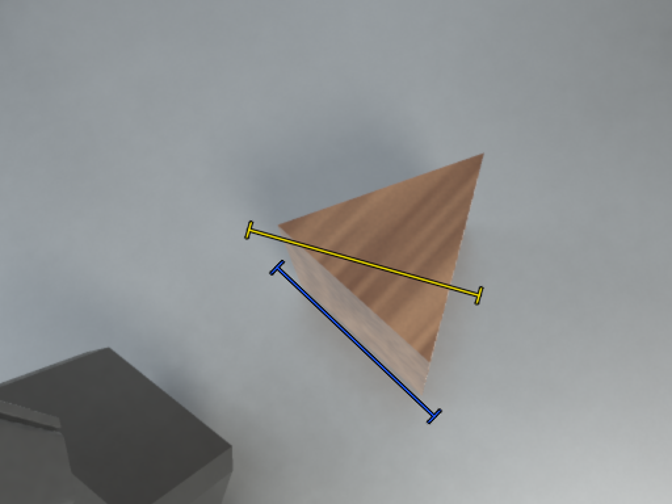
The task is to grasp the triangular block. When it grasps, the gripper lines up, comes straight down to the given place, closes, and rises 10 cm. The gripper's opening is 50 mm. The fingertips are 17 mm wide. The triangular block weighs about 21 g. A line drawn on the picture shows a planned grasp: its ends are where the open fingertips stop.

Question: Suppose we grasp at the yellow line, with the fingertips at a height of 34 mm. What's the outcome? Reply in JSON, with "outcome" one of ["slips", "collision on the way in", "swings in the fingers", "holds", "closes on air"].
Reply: {"outcome": "holds"}
